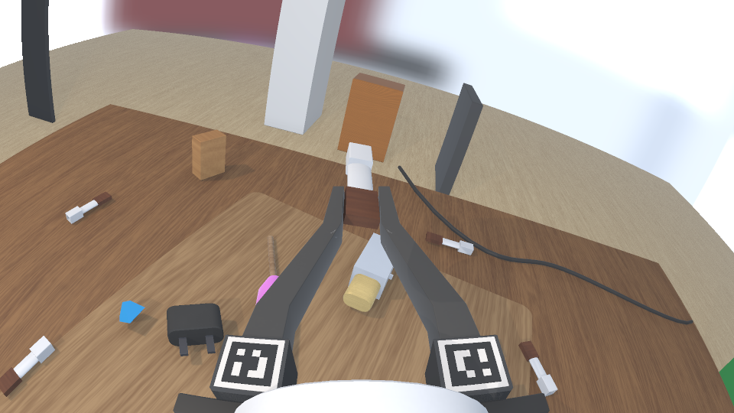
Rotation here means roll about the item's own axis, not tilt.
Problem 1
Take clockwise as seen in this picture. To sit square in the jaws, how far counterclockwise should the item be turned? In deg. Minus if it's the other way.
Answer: 13
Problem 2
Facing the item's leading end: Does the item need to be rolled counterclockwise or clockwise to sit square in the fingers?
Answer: Clockwise
